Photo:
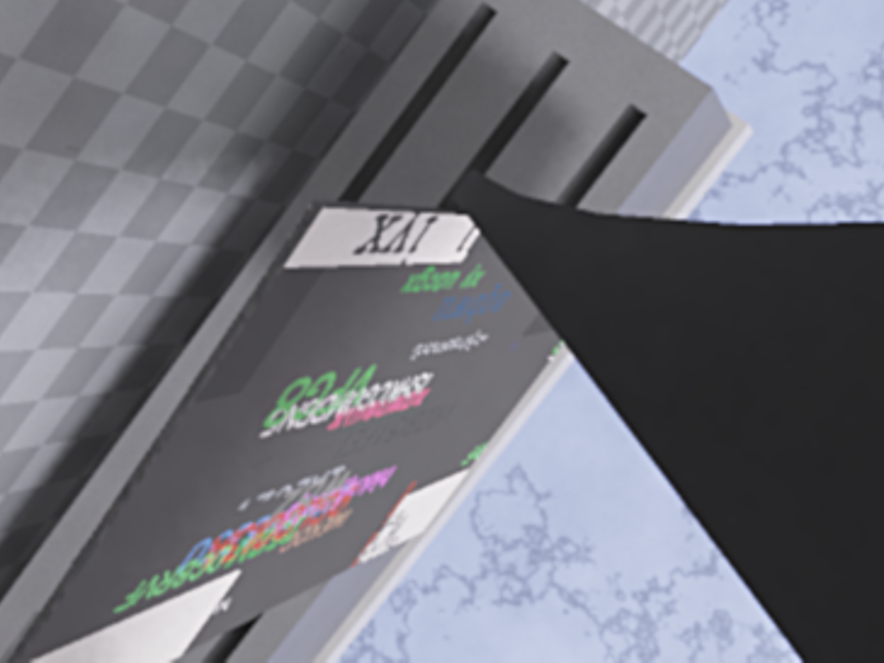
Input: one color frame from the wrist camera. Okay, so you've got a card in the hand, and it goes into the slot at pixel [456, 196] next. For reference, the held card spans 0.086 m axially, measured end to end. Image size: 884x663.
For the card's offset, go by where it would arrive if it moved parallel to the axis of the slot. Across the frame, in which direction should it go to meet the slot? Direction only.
left
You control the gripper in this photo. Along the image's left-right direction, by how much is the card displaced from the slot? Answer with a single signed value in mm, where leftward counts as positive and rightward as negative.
-15.4 mm
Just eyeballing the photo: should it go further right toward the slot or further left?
It should go further left.
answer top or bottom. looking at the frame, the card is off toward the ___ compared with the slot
bottom
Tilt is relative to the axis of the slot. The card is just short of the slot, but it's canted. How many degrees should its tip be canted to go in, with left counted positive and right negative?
+7°
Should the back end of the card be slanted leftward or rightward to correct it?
It should be slanted rightward.
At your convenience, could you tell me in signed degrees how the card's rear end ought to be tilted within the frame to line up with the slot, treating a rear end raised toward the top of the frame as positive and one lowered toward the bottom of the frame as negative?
+2°
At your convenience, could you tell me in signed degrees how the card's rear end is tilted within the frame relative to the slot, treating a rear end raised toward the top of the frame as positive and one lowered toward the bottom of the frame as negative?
-2°
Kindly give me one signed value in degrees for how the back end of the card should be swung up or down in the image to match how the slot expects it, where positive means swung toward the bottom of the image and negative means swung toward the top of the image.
-2°
